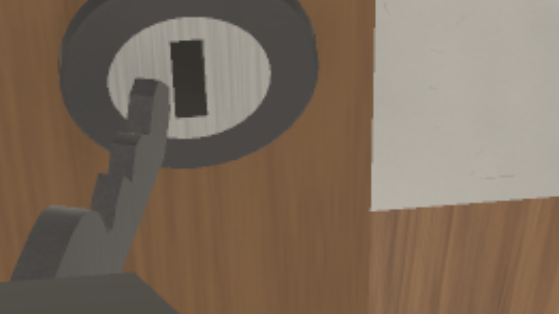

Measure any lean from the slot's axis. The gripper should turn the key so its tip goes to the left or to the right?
So the tip goes to the left.
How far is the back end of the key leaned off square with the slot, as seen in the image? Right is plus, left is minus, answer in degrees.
-16°
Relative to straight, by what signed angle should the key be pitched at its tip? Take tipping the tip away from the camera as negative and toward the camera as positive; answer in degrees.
+6°
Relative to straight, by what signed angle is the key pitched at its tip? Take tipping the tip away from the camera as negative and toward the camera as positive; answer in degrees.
-6°
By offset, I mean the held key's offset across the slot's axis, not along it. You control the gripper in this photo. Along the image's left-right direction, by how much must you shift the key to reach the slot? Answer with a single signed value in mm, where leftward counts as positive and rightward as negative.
-3 mm
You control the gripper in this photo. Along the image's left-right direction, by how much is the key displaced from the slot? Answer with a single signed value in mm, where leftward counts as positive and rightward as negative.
+3 mm
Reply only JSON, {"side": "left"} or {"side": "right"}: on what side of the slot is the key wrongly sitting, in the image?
{"side": "left"}
